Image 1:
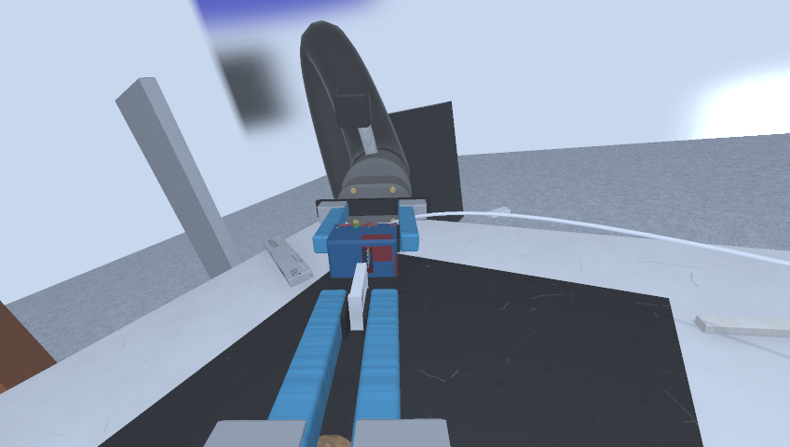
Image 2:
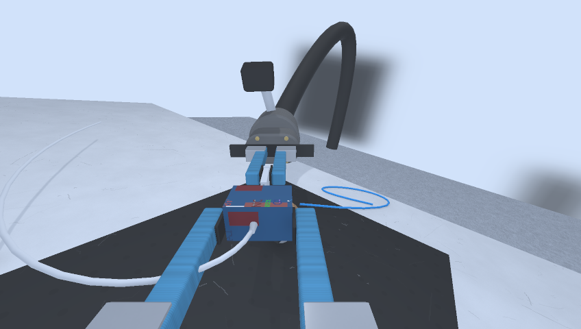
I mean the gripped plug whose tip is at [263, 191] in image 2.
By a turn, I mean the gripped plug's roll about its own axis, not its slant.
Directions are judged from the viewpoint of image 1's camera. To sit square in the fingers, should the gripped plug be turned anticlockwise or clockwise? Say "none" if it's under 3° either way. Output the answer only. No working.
none

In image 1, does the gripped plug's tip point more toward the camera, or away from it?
away
